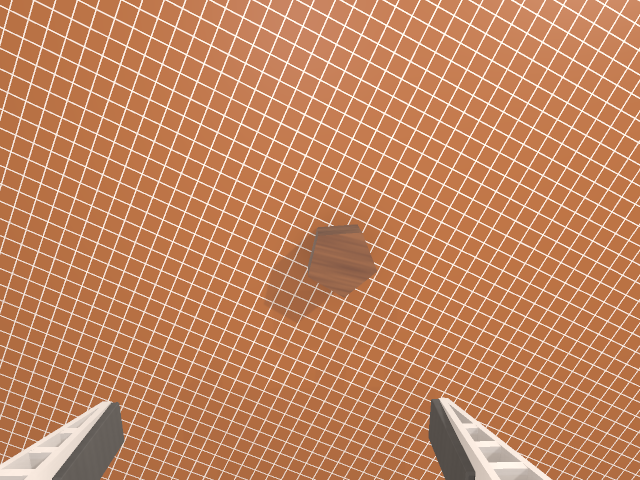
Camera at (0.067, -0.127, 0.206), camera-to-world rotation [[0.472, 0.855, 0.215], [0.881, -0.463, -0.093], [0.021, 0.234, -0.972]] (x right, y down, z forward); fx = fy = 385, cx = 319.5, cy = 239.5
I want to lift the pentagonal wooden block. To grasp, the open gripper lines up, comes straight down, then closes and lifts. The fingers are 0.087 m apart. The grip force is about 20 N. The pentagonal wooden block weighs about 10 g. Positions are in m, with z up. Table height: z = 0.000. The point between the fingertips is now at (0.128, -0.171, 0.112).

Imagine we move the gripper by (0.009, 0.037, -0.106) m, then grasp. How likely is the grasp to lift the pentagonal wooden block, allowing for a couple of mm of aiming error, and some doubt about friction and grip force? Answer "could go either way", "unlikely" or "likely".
likely

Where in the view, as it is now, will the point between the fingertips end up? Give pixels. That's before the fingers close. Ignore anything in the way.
(361, 270)
